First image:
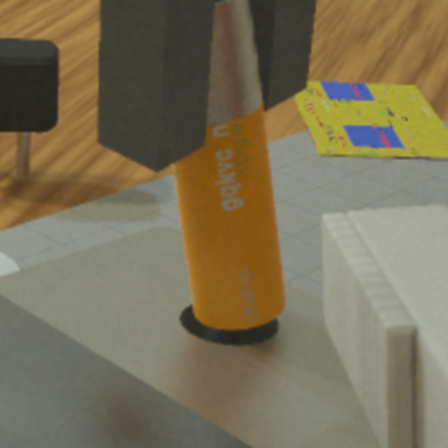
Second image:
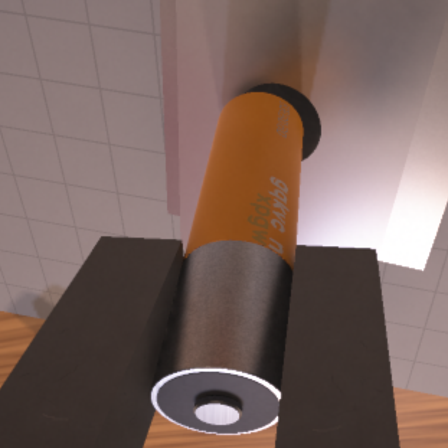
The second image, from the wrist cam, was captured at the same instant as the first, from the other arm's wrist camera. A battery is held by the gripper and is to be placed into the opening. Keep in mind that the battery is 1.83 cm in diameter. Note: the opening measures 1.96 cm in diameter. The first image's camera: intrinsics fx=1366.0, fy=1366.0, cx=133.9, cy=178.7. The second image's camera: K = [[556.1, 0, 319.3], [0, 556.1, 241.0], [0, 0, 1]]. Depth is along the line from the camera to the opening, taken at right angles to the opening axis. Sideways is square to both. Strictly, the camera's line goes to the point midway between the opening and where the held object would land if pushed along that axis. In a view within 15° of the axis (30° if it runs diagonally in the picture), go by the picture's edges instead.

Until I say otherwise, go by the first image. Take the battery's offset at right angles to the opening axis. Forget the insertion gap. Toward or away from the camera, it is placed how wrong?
Too far away from the camera

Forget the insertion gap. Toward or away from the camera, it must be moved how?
Toward the camera

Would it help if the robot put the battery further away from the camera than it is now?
No

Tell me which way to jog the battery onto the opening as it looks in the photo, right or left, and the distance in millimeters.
Left, 1.8 millimeters

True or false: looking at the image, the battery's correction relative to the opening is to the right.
False

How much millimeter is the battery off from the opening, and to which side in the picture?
1.8 mm to the right

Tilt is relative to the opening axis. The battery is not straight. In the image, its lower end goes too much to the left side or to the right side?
right

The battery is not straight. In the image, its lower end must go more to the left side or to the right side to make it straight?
left

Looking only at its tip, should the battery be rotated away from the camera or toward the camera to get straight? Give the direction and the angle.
Toward the camera, 3°

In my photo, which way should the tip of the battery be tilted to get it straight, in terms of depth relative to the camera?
Toward the camera

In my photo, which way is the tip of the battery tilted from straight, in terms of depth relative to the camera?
Away from the camera
